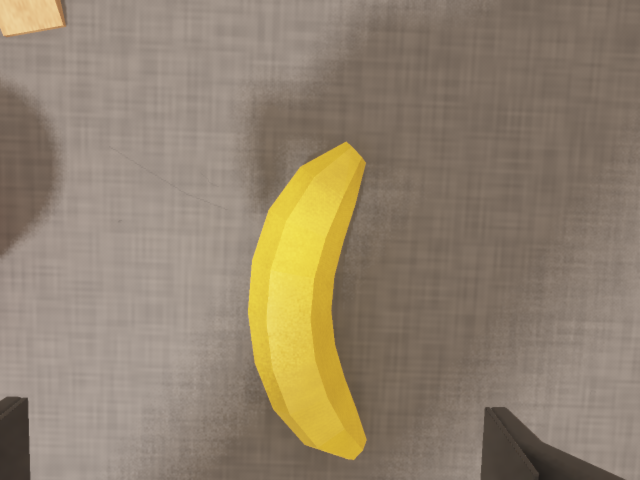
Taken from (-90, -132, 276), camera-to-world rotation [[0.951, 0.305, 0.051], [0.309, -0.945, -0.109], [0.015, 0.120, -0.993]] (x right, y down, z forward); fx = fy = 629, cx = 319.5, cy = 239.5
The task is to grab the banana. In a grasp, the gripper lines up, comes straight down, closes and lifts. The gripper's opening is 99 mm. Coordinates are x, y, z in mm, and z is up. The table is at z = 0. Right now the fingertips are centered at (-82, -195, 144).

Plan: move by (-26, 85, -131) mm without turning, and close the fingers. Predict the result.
The fingers miss it, and close on air.

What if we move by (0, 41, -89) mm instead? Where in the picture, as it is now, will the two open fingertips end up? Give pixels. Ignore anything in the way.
(171, 228) and (452, 236)
